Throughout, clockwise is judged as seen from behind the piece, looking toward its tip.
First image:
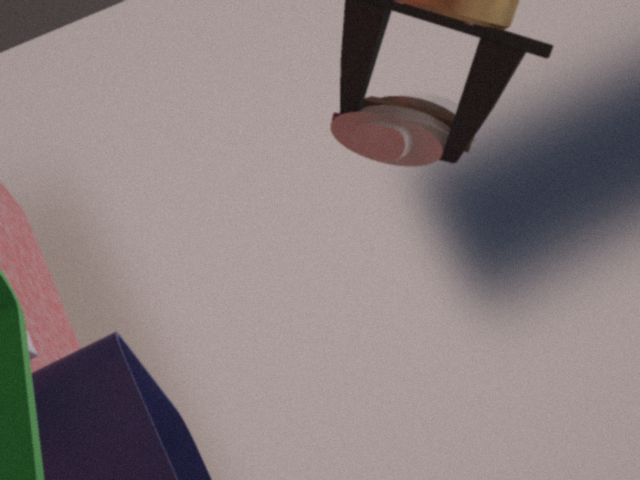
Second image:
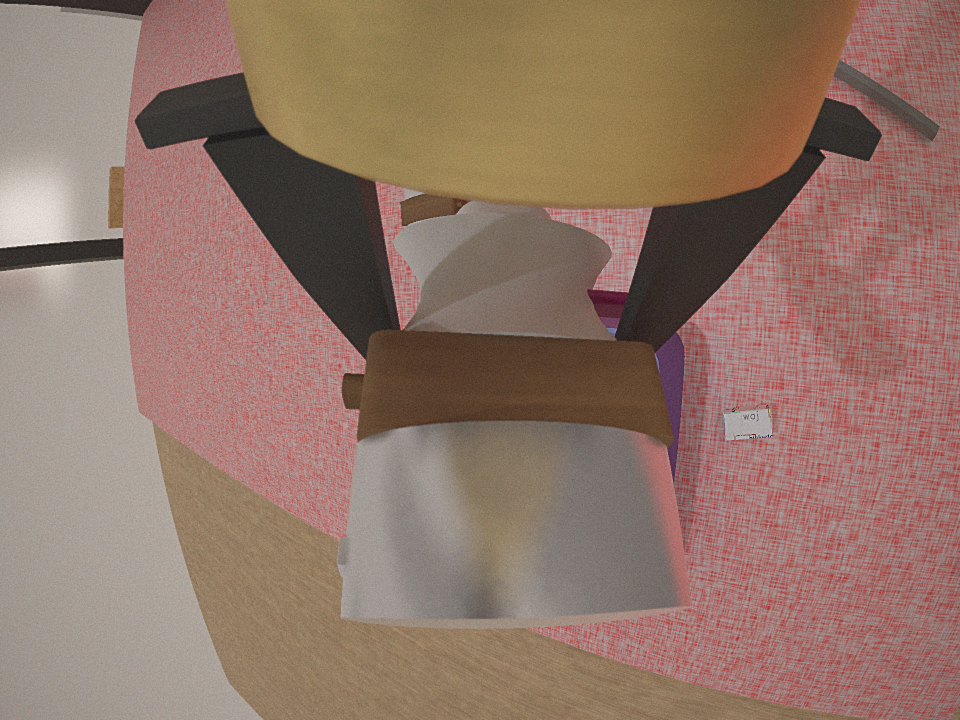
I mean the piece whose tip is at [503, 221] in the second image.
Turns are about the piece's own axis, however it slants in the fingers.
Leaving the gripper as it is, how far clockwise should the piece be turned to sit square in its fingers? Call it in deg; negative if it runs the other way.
-5
